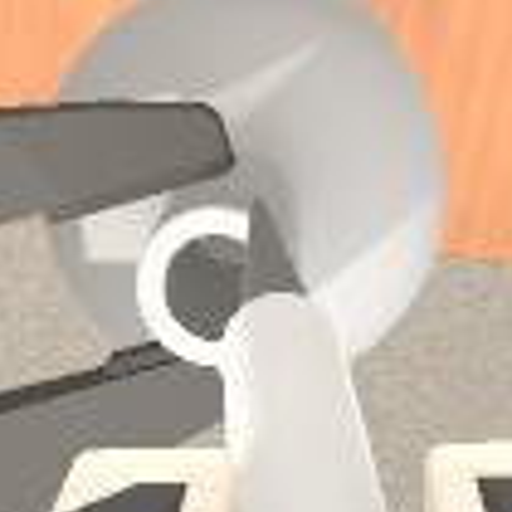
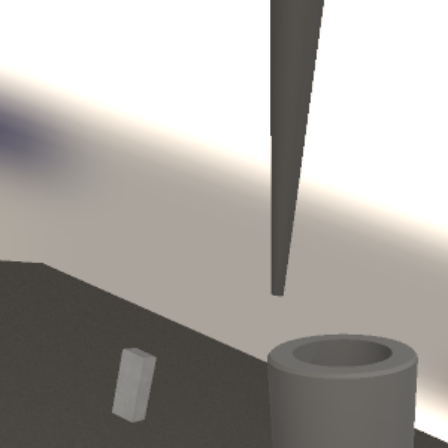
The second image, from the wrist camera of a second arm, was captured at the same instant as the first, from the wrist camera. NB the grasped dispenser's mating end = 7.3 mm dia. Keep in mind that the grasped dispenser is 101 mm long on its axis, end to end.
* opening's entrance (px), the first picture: [216, 288]
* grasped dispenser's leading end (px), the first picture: [257, 204]
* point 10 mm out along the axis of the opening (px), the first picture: [211, 309]
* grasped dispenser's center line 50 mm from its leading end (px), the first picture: [287, 384]
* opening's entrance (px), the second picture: [342, 352]
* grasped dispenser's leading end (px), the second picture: [277, 295]
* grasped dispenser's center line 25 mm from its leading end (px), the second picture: [294, 40]
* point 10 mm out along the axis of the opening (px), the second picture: [341, 258]
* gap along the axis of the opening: 5 mm
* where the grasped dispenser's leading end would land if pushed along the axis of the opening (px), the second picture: [279, 336]
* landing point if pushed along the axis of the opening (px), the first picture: [259, 196]
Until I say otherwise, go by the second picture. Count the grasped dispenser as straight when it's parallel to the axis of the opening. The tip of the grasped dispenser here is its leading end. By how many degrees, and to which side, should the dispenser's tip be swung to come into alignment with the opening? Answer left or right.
7 degrees, right
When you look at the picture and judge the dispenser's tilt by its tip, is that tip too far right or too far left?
The tip is too far left.
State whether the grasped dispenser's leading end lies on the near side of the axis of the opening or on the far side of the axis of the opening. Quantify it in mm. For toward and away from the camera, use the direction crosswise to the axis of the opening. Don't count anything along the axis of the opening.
far side, 8 mm
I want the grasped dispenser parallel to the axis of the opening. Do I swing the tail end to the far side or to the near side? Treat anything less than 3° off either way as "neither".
neither
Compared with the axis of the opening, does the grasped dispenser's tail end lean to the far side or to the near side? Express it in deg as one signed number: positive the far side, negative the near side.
2
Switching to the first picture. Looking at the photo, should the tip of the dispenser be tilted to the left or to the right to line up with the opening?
To the right.
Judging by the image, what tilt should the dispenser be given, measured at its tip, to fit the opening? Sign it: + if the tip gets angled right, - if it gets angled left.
4°
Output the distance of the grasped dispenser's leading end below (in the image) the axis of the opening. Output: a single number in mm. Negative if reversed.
-10
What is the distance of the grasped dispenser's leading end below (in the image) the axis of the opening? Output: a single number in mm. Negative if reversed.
-10
